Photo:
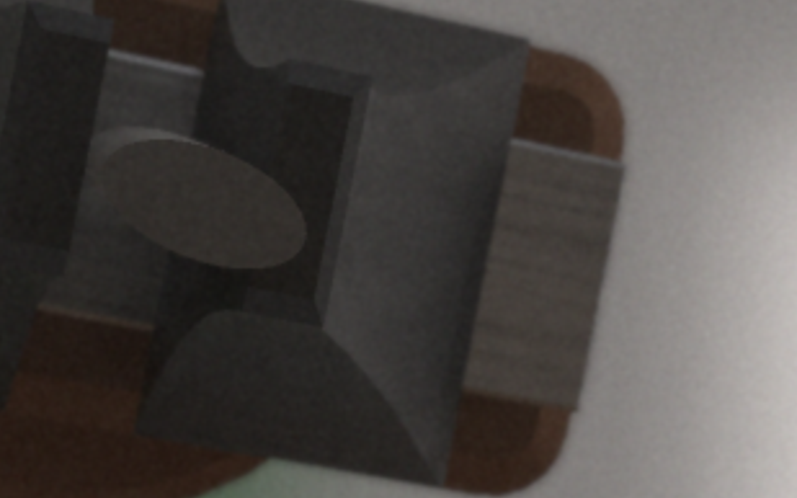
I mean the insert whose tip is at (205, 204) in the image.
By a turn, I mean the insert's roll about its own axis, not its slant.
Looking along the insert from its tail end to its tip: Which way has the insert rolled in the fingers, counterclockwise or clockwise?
counterclockwise

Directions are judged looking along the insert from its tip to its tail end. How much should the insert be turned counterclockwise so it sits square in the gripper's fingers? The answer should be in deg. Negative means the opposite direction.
10

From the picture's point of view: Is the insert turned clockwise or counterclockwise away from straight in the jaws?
clockwise
